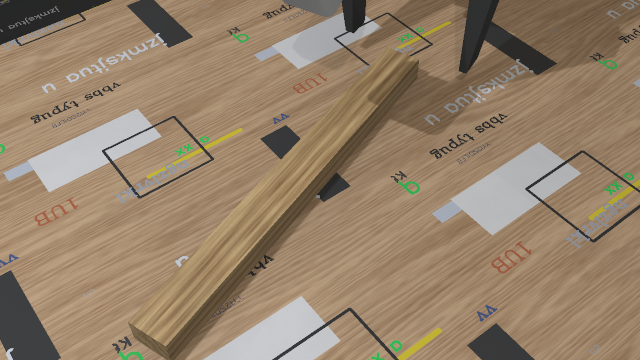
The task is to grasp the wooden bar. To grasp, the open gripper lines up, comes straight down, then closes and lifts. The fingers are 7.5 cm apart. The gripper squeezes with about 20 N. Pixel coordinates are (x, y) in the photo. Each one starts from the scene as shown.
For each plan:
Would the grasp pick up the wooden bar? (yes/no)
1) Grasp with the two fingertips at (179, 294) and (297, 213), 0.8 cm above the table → no
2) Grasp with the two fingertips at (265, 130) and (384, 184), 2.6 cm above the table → no
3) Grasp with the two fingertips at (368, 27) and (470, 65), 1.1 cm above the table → no
